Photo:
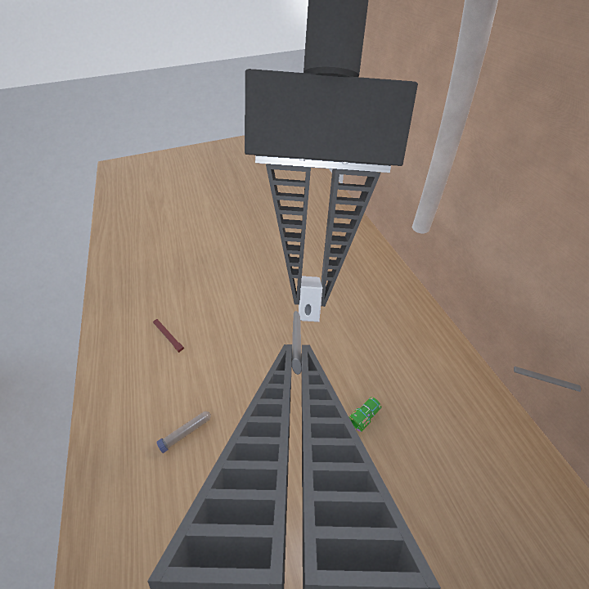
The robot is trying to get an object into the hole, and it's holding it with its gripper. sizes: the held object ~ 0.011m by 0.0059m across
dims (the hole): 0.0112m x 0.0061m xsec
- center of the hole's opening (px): (308, 310)
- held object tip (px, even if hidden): (296, 316)
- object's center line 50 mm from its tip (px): (296, 340)
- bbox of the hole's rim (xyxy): [304, 304, 311, 315]
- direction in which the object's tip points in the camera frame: [0.01, -0.27, 0.96]
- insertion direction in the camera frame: [0.01, -0.26, 0.97]
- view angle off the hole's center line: 18°
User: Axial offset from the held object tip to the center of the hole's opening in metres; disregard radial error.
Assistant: Unclear from this far: probably 0.001 to 0.031 m. A closer look would help.
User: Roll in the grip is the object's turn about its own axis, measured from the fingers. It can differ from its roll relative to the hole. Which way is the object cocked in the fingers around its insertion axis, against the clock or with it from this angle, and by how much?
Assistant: Against the clock, 12°
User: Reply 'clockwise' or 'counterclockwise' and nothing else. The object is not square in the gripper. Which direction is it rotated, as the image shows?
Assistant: counterclockwise
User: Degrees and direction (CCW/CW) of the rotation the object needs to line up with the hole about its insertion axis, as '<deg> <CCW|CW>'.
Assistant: 16 CW
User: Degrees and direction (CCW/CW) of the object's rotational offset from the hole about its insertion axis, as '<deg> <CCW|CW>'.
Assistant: 16 CCW
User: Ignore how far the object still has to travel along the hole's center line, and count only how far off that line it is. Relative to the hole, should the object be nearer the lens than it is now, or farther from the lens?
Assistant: Farther
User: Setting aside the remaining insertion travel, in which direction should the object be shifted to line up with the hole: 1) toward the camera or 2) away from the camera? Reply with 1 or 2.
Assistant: 2
